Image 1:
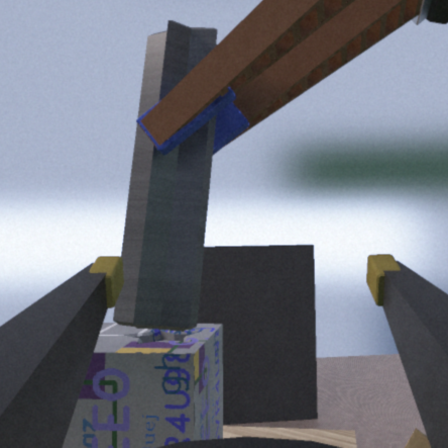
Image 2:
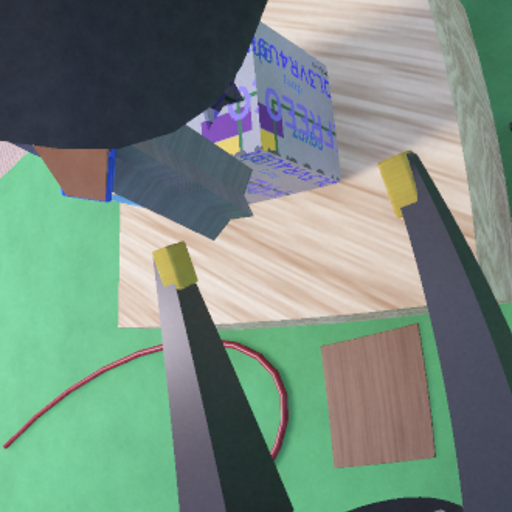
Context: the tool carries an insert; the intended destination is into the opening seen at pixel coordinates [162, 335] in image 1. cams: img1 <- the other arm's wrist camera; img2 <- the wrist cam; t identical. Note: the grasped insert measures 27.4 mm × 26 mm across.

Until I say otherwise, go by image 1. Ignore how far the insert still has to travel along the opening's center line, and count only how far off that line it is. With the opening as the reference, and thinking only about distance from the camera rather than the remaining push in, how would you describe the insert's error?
Closer to the camera than the target
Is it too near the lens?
Yes
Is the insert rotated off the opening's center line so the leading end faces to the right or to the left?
left
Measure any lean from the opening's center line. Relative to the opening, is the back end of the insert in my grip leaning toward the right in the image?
Yes
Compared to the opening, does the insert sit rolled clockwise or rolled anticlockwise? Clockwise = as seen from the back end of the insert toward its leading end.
anticlockwise
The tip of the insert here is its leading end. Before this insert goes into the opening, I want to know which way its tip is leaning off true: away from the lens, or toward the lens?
Toward the lens
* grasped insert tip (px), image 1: [156, 328]
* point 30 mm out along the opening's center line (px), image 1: [162, 259]
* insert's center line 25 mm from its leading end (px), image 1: [165, 249]
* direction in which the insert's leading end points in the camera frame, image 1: [-0.08, 0.97, -0.23]
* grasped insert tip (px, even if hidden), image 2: [226, 201]
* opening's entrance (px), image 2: [216, 88]
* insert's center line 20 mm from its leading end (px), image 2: [191, 181]
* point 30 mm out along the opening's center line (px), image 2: [163, 63]
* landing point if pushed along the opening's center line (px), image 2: [248, 207]
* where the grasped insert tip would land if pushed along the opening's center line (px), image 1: [156, 368]
